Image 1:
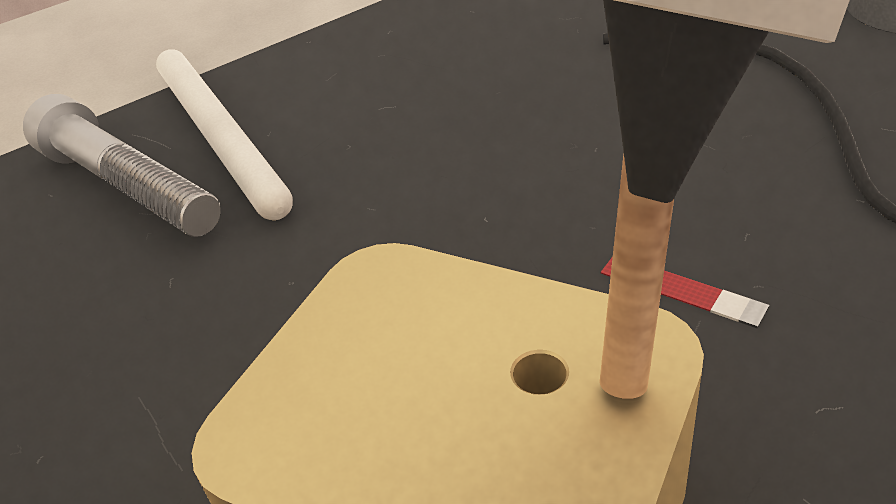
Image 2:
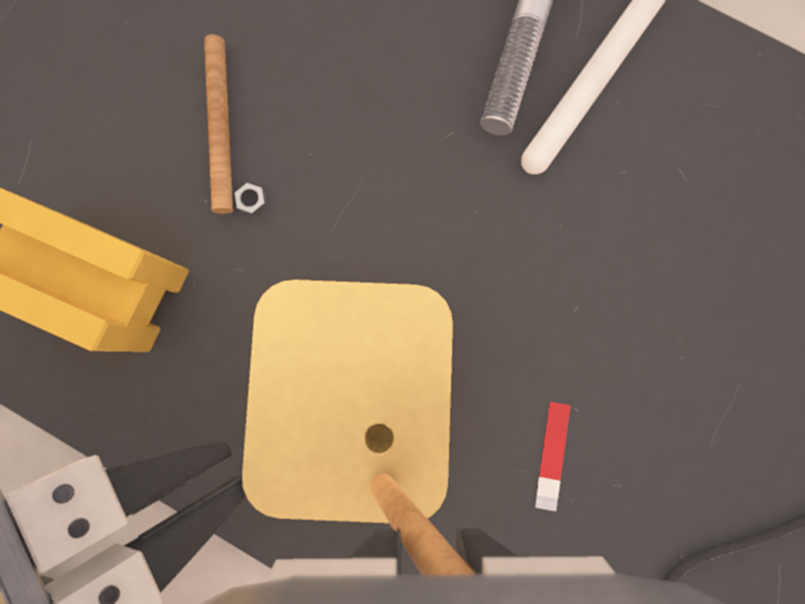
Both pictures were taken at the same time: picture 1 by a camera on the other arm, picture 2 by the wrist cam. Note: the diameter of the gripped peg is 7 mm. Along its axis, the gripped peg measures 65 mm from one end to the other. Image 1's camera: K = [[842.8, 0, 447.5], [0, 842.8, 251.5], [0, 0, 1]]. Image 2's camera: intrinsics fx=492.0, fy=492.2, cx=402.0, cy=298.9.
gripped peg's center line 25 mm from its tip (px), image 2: (403, 515)

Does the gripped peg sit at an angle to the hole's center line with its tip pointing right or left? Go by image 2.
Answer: left
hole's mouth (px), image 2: (379, 438)

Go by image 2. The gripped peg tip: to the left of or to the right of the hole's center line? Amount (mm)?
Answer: 1.0 mm right

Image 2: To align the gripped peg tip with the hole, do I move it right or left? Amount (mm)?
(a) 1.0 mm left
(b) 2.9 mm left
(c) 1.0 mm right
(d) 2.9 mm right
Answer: a
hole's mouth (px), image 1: (539, 371)
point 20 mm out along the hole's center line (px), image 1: (534, 275)
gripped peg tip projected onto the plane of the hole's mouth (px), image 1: (623, 387)
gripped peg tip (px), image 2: (382, 486)
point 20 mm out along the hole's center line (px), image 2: (375, 452)

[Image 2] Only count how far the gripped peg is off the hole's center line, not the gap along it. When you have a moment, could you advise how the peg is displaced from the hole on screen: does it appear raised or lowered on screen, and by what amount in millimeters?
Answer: Lowered, 12.7 mm

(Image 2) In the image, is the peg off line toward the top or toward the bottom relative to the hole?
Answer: Toward the bottom

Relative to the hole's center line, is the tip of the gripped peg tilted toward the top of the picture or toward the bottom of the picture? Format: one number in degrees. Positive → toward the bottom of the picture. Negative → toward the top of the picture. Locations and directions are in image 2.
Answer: 0
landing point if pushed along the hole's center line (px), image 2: (382, 485)
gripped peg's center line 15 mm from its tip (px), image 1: (634, 297)
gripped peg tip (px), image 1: (623, 383)
